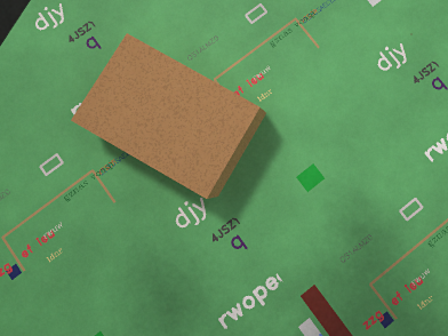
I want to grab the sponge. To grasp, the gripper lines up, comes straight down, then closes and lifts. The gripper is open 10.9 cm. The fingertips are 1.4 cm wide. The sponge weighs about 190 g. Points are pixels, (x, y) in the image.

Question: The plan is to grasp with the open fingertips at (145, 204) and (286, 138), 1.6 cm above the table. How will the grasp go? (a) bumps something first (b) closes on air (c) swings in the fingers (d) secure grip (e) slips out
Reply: e
